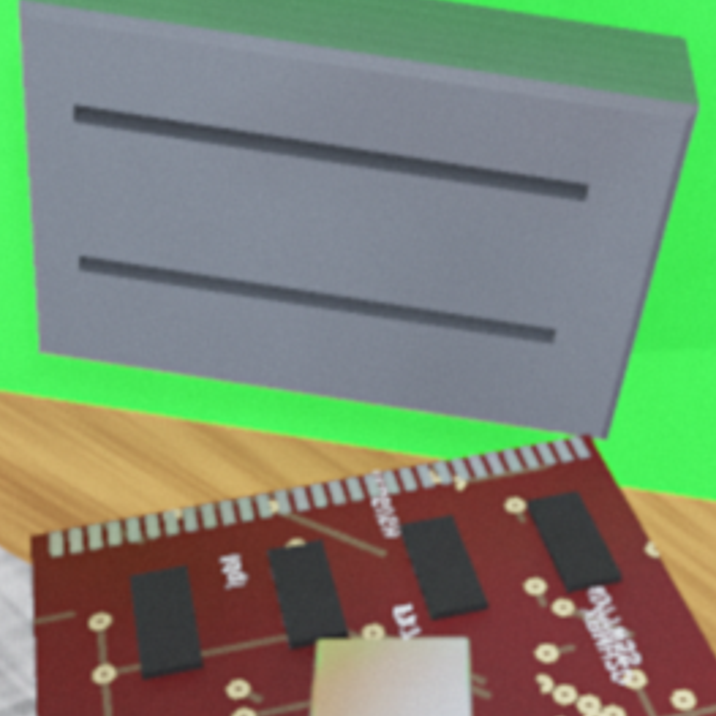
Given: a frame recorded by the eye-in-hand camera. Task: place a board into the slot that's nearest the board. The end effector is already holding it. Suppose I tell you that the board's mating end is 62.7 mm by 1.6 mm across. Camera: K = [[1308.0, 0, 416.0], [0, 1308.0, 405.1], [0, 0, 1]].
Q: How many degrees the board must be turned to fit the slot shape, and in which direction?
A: 8° clockwise
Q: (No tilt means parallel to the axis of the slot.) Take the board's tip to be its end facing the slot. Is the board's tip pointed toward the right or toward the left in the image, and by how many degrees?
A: Toward the left, 19°
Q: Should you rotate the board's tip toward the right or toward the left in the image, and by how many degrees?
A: Toward the right, 19°
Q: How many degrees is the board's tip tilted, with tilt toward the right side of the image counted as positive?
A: -19°
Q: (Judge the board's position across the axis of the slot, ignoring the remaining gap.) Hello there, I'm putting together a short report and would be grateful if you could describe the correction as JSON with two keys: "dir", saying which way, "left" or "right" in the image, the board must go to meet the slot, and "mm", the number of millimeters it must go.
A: {"dir": "left", "mm": 6}
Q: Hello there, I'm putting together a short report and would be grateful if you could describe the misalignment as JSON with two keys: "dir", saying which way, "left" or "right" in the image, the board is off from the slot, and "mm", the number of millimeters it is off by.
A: {"dir": "right", "mm": 6}
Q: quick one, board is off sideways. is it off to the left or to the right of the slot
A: to the right
